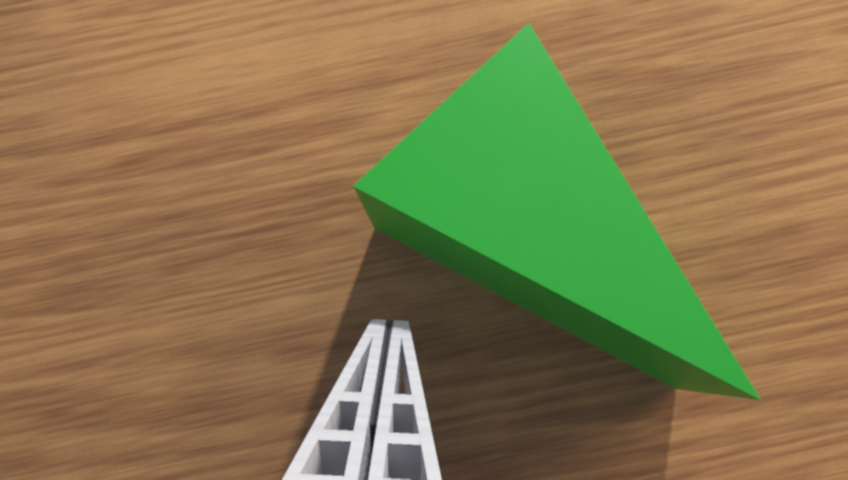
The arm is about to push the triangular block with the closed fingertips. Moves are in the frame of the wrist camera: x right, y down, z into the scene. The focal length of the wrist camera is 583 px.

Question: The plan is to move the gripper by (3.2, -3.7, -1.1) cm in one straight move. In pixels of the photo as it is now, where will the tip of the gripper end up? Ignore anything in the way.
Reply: (566, 136)

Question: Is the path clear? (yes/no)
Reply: no

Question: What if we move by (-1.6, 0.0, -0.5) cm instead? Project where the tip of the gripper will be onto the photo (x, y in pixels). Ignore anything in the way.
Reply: (306, 337)
